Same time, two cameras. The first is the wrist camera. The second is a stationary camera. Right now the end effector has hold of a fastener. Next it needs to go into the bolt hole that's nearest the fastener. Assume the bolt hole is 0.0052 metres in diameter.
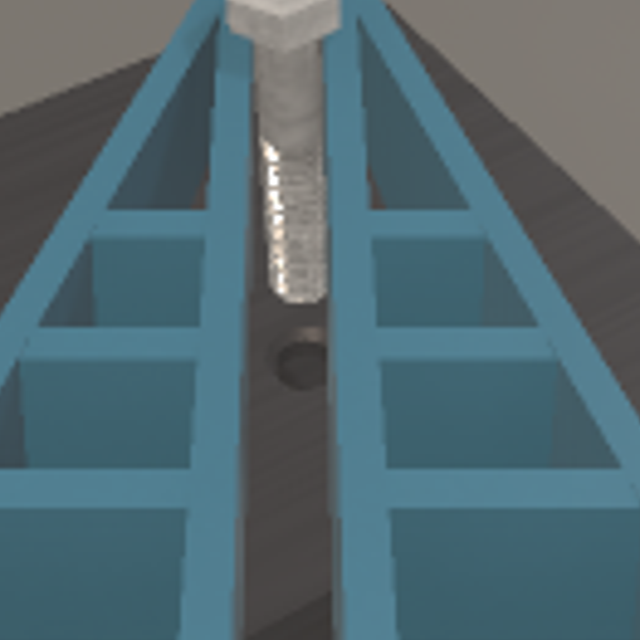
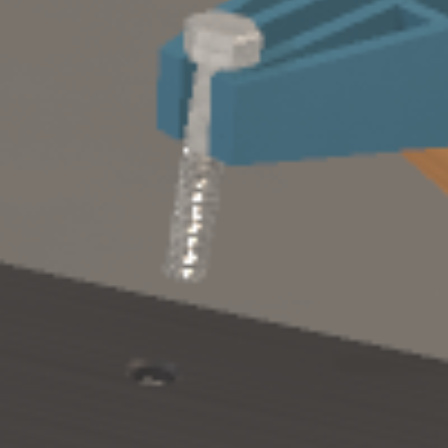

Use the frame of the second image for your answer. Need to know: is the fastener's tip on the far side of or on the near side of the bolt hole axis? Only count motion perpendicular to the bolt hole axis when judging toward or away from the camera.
Far side
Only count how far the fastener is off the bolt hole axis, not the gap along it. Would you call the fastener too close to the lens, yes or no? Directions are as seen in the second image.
No
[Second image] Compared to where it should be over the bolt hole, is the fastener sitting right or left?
right
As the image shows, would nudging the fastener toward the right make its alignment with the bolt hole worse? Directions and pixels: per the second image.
Yes
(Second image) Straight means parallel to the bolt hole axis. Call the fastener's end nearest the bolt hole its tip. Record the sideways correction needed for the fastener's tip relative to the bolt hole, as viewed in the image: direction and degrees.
Right, 3°
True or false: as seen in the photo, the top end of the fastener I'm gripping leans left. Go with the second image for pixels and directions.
False
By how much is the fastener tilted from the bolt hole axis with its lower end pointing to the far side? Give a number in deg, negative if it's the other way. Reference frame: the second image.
-1
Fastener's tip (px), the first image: (302, 280)
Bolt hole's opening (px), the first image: (305, 358)
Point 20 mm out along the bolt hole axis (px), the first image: (300, 167)
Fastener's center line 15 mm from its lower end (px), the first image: (292, 135)
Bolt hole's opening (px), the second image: (153, 371)
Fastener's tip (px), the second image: (184, 272)
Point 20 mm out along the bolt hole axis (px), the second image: (168, 213)
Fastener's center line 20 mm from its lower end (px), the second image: (211, 111)
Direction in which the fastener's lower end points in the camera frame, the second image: [-0.13, 0.84, 0.53]
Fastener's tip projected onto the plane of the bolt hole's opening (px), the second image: (175, 364)
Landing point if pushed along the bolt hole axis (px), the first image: (305, 391)
